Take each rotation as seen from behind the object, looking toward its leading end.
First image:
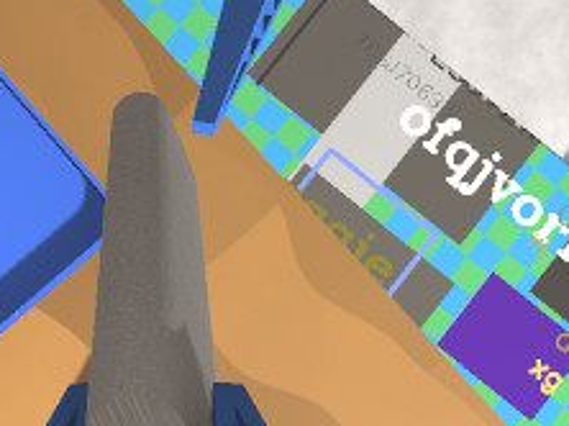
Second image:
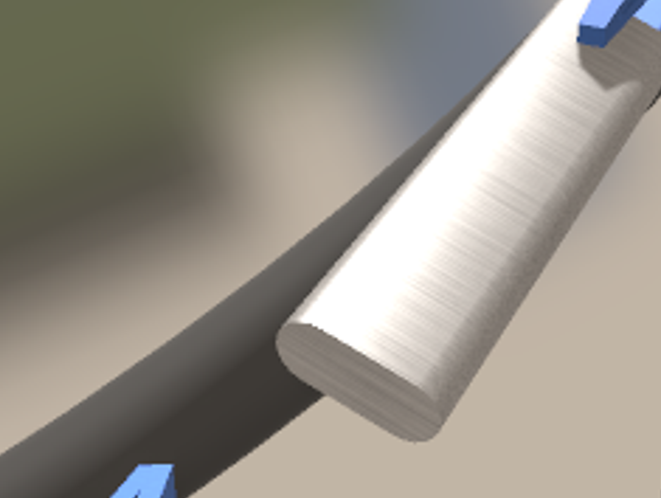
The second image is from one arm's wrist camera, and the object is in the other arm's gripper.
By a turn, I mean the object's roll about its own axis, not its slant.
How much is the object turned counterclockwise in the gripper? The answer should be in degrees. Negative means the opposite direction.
21
